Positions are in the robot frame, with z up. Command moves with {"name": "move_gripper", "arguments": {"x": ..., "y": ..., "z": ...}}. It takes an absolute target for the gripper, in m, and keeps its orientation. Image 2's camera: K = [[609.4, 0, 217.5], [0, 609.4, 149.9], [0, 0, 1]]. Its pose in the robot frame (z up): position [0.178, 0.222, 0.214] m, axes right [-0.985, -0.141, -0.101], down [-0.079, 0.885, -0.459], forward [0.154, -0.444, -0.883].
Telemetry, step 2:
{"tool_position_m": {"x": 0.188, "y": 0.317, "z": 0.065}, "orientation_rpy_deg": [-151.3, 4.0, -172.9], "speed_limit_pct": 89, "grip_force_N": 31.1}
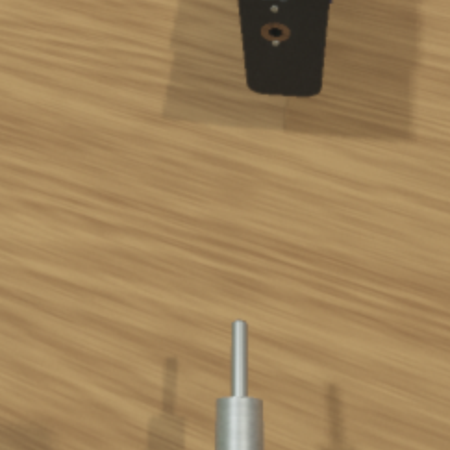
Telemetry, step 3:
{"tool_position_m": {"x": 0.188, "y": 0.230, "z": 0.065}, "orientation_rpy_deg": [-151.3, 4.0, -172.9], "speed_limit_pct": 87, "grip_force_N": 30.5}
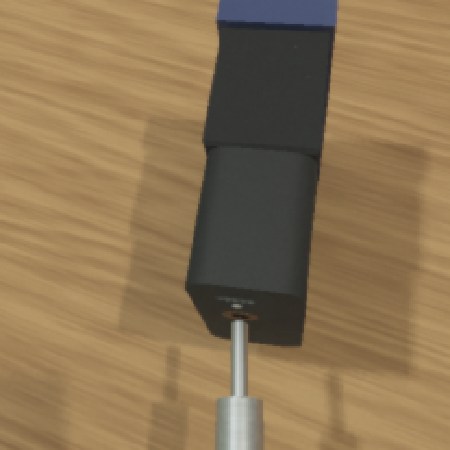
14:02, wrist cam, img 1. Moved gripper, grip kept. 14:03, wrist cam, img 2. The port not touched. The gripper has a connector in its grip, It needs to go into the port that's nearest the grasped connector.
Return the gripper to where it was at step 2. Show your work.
Now at {"x": 0.188, "y": 0.230, "z": 0.065}
Move by {"x": 0.000, "y": 0.087, "z": 0.000}
x: 0.188 + 0.000 = 0.188
y: 0.230 + 0.087 = 0.317
z: 0.065 + 0.000 = 0.065
Final answer: {"name": "move_gripper", "arguments": {"x": 0.188, "y": 0.317, "z": 0.065}}
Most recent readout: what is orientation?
[-151.3, 4.0, -172.9]
